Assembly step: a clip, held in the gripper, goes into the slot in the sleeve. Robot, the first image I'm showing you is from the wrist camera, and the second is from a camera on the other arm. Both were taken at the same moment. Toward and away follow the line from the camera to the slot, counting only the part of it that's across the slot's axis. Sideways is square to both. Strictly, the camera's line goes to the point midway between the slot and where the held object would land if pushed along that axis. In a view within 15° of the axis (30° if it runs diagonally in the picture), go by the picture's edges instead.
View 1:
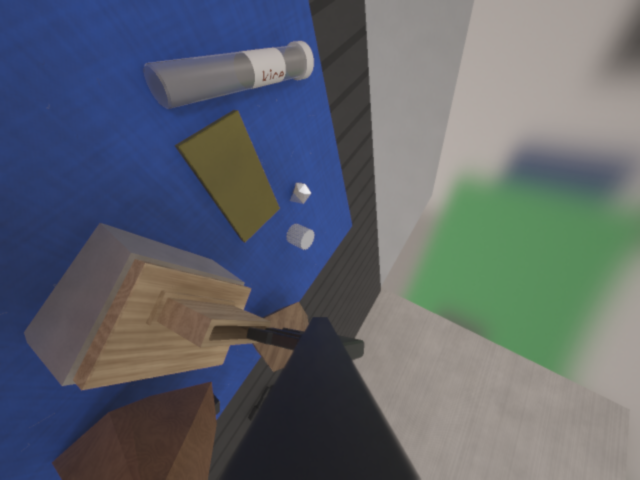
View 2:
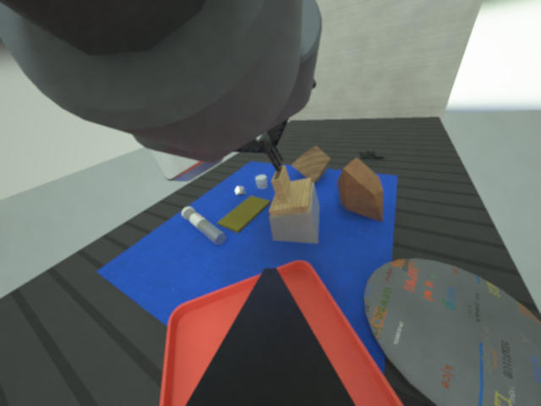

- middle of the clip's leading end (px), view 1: (268, 332)
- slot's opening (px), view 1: (242, 332)
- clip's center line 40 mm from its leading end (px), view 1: (337, 348)
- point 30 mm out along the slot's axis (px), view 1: (294, 358)
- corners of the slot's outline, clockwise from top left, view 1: (214, 325), (267, 326), (263, 337), (207, 341)
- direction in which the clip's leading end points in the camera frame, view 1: [-0.89, 0.00, 0.45]
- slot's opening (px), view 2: (278, 172)
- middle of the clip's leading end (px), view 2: (280, 165)
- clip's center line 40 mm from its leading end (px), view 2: (266, 139)
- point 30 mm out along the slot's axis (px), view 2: (271, 151)
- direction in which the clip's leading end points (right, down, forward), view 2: [0.48, 0.74, 0.47]
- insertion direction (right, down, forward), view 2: [0.32, 0.81, 0.49]
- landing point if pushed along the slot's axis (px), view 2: (280, 166)
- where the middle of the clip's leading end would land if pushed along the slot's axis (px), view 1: (265, 331)
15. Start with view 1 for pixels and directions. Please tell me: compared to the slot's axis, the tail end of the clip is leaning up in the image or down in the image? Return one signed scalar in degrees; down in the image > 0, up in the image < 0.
-9
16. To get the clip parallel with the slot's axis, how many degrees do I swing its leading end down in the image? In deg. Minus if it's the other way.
-9
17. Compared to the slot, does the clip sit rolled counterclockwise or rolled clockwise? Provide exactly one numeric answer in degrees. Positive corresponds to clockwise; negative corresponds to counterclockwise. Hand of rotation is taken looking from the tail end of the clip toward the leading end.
-1
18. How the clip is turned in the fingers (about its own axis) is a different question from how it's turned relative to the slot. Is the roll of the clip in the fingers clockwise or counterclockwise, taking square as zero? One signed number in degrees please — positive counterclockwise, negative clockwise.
-19
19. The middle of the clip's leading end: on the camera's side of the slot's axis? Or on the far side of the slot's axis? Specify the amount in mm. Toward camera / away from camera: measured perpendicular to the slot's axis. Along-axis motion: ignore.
far side, 18 mm
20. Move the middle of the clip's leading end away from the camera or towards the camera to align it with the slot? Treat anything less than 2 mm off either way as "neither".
towards
